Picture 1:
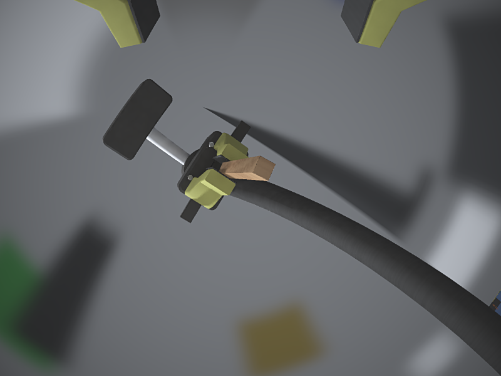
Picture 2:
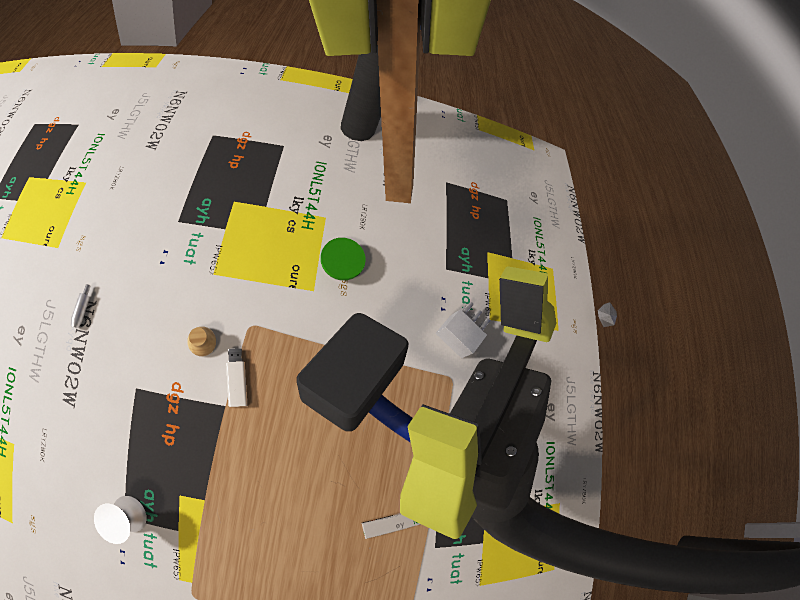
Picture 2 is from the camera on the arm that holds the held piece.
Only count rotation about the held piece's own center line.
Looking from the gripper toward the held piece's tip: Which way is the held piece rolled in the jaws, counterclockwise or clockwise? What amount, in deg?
Clockwise, 7 degrees

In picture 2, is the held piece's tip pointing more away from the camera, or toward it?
Away
